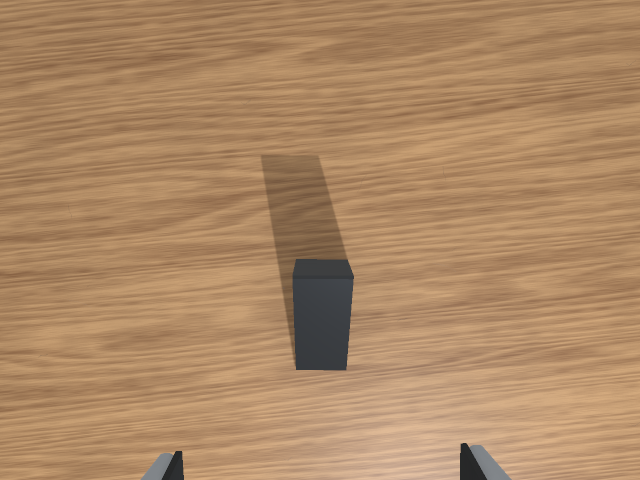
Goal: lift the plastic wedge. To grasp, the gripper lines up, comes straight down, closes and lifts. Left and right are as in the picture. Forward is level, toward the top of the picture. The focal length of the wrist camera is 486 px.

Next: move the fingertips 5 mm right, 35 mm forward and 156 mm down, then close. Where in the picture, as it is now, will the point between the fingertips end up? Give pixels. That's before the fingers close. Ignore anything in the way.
[326, 255]

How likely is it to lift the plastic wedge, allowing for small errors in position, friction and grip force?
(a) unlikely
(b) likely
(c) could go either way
c
